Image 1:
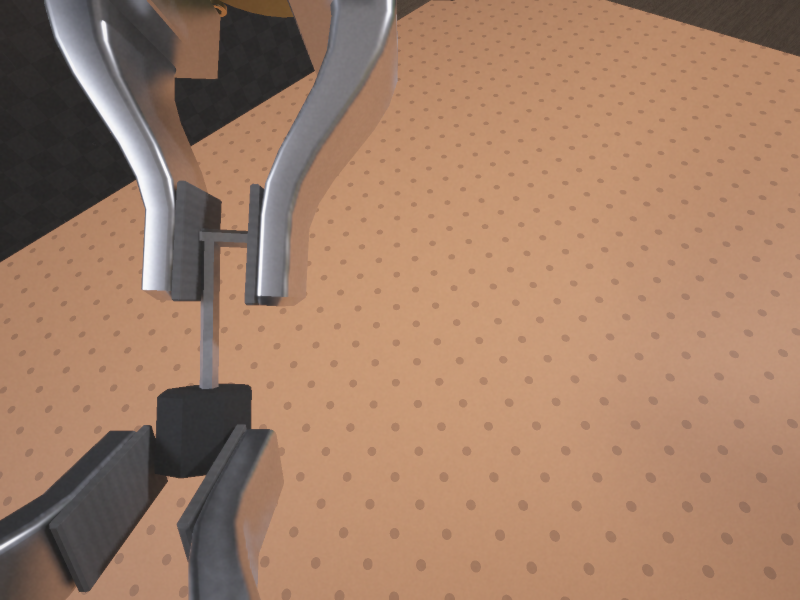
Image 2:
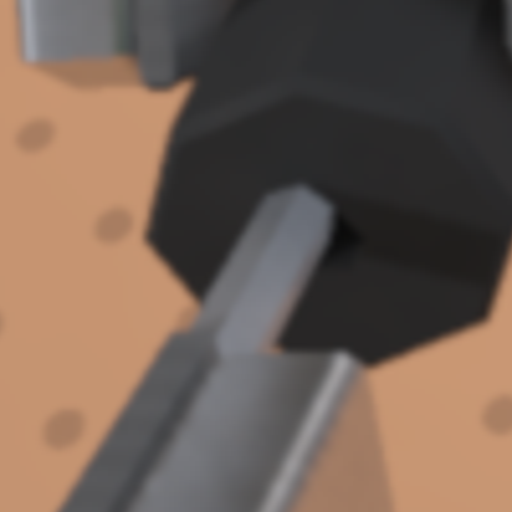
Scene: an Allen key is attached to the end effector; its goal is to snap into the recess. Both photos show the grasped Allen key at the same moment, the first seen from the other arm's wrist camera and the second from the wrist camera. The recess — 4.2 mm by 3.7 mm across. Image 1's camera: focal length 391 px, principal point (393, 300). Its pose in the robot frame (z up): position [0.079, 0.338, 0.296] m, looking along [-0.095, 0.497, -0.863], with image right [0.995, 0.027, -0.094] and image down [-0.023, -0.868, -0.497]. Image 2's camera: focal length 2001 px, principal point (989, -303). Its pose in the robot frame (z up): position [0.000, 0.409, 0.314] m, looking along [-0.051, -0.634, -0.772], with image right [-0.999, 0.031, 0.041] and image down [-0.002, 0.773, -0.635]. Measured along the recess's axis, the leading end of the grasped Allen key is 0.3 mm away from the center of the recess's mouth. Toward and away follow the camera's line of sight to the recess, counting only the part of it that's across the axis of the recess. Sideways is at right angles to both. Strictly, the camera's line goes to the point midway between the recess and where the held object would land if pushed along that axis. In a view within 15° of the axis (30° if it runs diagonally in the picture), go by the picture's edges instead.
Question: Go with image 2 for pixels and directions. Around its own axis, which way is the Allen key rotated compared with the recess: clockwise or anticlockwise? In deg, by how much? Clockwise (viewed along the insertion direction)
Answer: 15° anticlockwise
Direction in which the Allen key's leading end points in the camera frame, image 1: [-0.02, 1.00, 0.02]
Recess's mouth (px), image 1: (209, 388)
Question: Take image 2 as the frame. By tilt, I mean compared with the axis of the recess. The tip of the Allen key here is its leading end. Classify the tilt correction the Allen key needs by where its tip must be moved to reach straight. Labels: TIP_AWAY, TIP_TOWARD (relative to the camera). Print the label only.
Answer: TIP_TOWARD
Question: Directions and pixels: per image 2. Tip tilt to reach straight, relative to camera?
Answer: 4° toward the camera.
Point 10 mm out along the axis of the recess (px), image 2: (271, 384)
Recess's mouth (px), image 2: (325, 241)
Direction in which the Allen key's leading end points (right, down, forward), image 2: [0.00, -0.34, 0.94]
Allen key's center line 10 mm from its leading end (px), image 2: (230, 339)
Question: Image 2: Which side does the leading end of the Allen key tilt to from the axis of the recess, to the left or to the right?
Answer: Right
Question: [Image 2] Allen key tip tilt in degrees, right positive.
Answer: 5
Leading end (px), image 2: (299, 214)
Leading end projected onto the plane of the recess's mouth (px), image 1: (209, 389)
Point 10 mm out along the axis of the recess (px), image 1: (211, 343)
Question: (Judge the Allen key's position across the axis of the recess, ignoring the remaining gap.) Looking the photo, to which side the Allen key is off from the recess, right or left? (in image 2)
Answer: Left
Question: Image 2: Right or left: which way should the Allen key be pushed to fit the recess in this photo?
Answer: It should be pushed to the right.
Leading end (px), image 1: (209, 388)
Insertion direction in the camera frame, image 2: [-0.05, -0.43, 0.90]
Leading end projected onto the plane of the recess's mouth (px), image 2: (300, 210)
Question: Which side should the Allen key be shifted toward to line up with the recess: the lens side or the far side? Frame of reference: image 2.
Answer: the far side
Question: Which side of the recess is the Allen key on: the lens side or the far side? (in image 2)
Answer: the lens side
